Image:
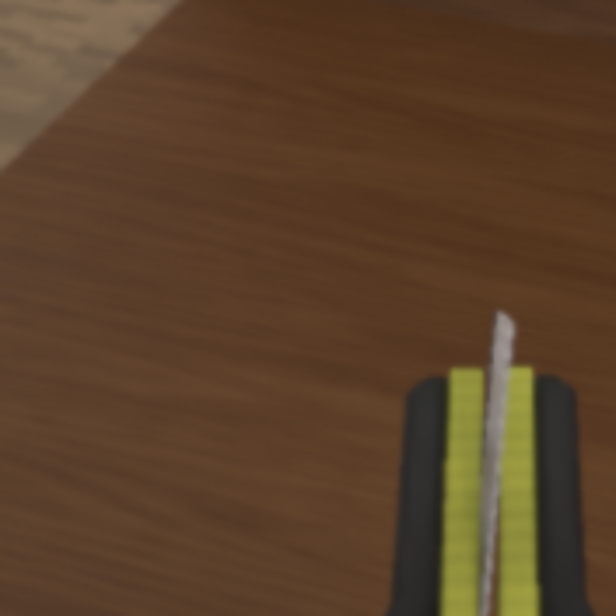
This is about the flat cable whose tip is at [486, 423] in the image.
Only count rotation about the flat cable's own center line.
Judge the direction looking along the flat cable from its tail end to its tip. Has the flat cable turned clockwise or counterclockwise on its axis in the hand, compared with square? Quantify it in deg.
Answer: 5.2° clockwise
